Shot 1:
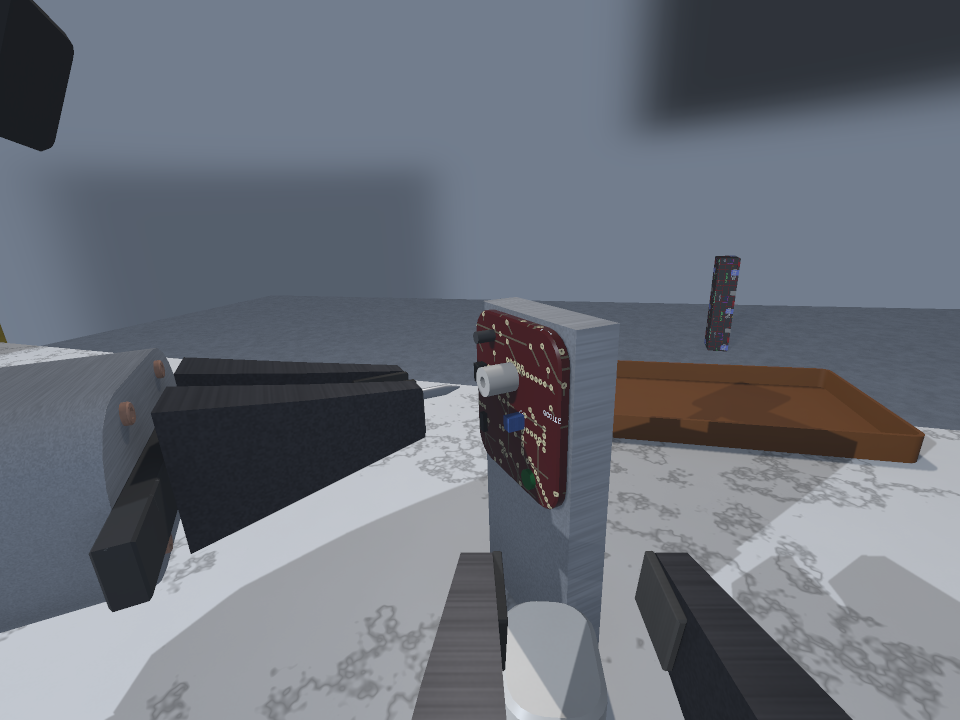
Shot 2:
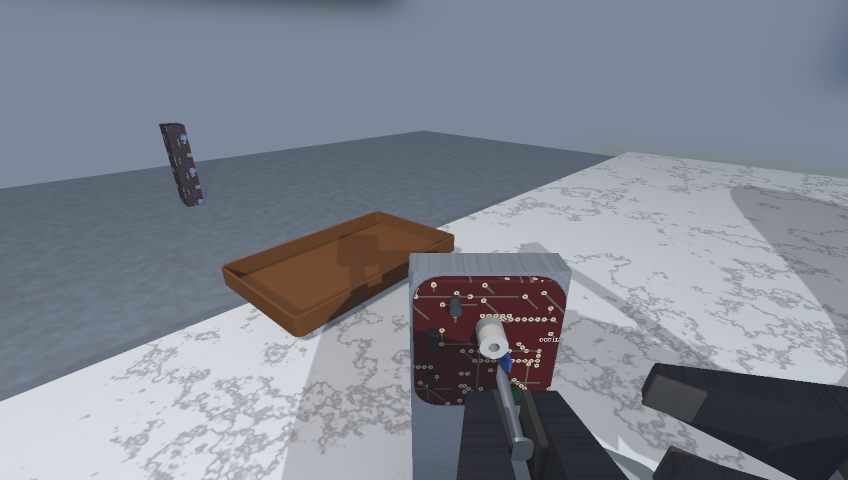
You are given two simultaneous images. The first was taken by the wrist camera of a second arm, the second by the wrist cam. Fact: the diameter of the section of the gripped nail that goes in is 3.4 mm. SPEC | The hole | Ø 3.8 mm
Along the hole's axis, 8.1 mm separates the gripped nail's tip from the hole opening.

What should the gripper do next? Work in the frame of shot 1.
It's lined up and straight, so slide it straight in.
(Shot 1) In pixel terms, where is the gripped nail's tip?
(459, 386)
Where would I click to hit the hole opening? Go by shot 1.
(482, 382)
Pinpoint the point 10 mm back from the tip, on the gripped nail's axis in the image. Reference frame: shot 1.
(430, 392)
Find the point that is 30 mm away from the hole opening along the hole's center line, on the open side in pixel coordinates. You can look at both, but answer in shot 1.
(392, 399)
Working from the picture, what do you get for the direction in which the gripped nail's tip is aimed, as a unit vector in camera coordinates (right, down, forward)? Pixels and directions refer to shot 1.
[0.91, -0.16, 0.37]
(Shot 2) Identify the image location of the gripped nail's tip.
(498, 365)
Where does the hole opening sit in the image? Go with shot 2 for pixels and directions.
(494, 347)
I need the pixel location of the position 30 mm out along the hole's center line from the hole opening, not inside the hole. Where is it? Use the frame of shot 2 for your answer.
(514, 425)
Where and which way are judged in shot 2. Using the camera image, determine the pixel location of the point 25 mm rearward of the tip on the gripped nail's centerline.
(516, 436)
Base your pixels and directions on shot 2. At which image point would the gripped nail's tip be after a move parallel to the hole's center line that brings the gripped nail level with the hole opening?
(494, 347)
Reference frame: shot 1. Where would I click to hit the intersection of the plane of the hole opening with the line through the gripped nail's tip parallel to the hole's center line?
(482, 382)
